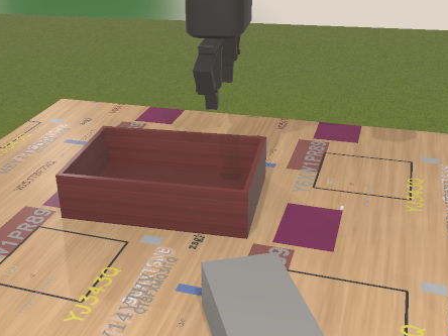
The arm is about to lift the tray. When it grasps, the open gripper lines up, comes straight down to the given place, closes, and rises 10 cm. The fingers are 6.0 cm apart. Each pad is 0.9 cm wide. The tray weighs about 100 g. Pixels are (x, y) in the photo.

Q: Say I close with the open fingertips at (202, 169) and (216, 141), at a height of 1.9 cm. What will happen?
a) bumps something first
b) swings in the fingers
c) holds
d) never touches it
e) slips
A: c
